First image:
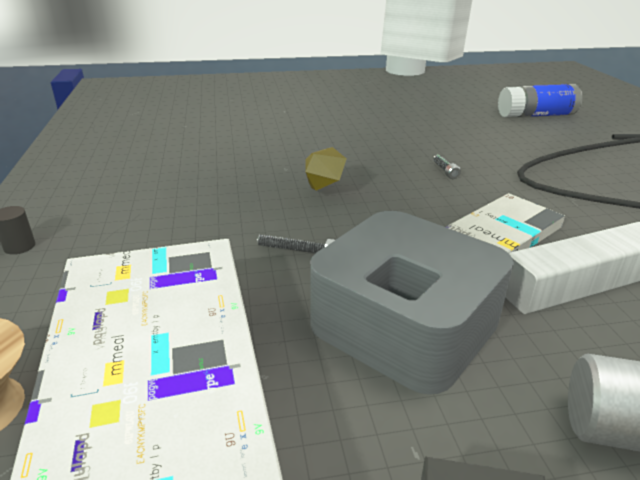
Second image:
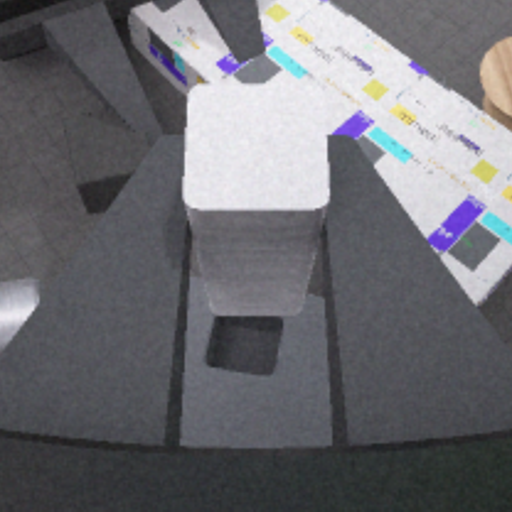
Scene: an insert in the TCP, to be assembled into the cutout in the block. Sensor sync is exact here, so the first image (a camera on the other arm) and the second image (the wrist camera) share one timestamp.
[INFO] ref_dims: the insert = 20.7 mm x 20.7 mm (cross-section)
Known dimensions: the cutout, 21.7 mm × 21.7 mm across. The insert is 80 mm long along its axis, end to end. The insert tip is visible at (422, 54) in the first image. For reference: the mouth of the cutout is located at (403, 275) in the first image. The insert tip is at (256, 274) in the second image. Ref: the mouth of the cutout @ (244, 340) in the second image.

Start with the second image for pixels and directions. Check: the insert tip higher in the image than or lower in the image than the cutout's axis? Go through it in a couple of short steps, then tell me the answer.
Tip at (256, 274), cutout at (244, 340)
Gap along the axis ≈ 79.2 mm
Pushed straight in, it lands at (255, 353)
Its miss has a component of 13.0 px down in the image
Scale that way ≈ 2.87 px/mm
Offset = 13.0 / 2.87 = 4.5 mm
Answer: Lower
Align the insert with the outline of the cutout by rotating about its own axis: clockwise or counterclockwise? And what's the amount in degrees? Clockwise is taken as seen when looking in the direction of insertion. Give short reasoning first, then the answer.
Across its tip, its midline runs from (210, 274) to (301, 274)
Matched to the cutout, that would run from (211, 266) to (301, 281)
So it's rolled about 10° counterclockwise
Answer: Clockwise, 10 deg
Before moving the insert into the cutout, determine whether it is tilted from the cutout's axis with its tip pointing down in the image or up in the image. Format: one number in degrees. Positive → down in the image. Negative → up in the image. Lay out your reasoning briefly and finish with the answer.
Tip at (256, 274)
50 mm back along its center line: (256, 208)
If it were straight, that would be at (257, 184)
The difference has a component of 23.0 px down in the image
At about 4.84 px/mm, that's 23.0 / 4.84 = 4.8 mm
Its rear end leans asin(4.8 / 50) = 6° that way, so its tip points up in the image
Answer: -6
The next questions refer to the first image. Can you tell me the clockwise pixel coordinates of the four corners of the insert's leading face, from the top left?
(378, 53), (402, 47), (464, 55), (445, 62)
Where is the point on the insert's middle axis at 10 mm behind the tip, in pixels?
(427, 19)
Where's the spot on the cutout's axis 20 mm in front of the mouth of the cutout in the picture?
(408, 230)
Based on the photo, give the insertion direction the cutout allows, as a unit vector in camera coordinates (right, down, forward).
[-0.01, 0.85, 0.53]
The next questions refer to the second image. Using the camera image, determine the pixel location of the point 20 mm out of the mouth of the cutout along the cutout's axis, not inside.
(244, 324)
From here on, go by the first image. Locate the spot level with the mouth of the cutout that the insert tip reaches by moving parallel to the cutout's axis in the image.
(399, 267)
